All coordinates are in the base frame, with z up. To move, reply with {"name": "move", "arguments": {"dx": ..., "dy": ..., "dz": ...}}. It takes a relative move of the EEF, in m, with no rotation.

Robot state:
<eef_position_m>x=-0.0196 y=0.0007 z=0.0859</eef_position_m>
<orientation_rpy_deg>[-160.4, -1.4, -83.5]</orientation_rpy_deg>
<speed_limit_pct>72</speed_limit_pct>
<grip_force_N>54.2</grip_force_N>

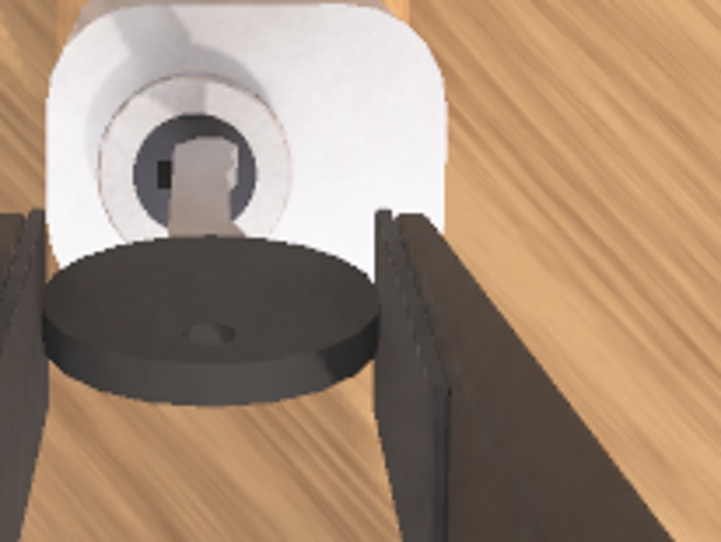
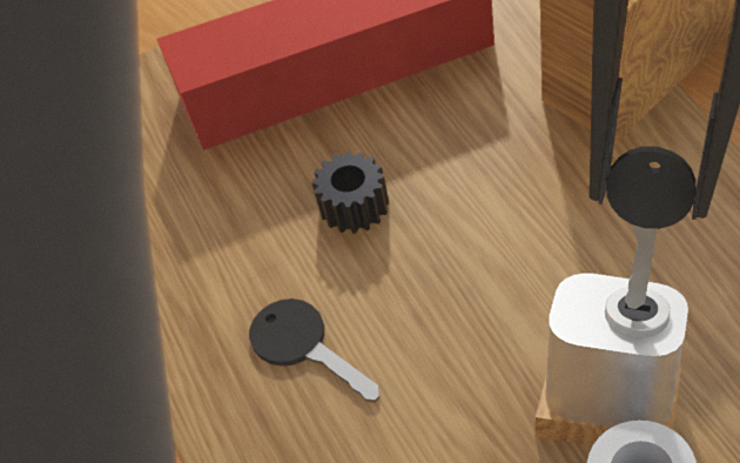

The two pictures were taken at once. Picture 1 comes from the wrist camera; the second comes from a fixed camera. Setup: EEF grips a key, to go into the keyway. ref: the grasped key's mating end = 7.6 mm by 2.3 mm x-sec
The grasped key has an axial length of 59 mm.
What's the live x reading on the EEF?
-0.0196
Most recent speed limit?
72%
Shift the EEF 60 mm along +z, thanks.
{"name": "move", "arguments": {"dx": 0.0000, "dy": 0.0000, "dz": 0.0600}}
